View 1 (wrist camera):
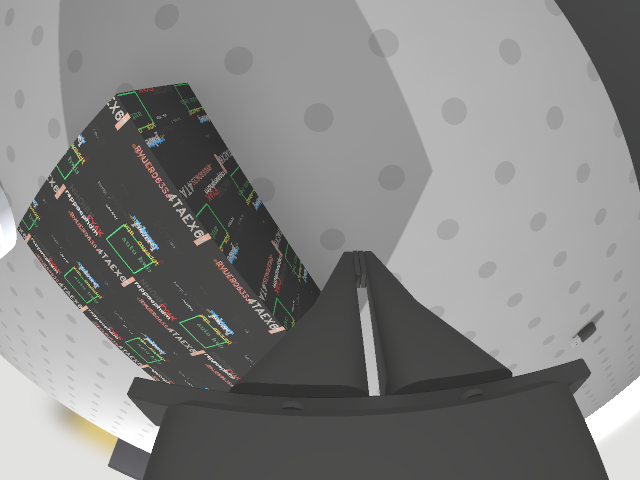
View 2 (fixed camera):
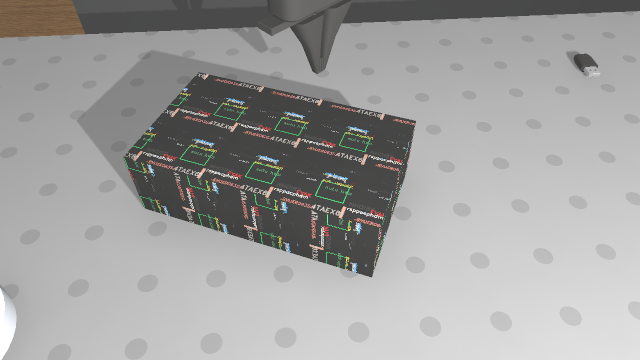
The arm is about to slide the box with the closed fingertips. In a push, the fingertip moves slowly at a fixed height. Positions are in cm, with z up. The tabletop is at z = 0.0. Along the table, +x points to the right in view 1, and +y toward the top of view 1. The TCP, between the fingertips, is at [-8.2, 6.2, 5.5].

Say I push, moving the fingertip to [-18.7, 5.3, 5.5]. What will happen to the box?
It slides, and turns counterclockwise by about 30° (seen from above).

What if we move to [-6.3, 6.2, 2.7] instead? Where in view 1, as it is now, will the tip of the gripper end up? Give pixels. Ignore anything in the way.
[393, 223]

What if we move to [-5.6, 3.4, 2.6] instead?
[399, 272]
